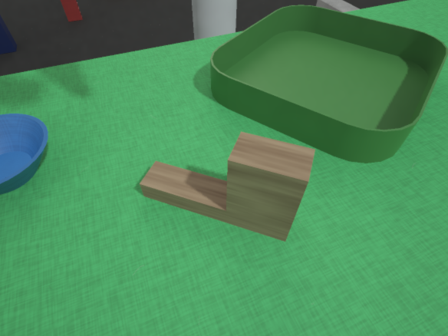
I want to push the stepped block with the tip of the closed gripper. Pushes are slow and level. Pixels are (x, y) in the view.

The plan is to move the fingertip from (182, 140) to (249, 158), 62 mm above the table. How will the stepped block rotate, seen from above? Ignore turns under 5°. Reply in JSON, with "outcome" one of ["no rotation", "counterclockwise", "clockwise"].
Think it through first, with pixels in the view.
In the view, it goes mostly right.
The center of mass is at (241, 190). Projected to the push's height, it's at (245, 156).
The push's line passes through the center of mass.
Pushing right, through the center of mass, slides it with almost no turn.
Answer: {"outcome": "no rotation"}
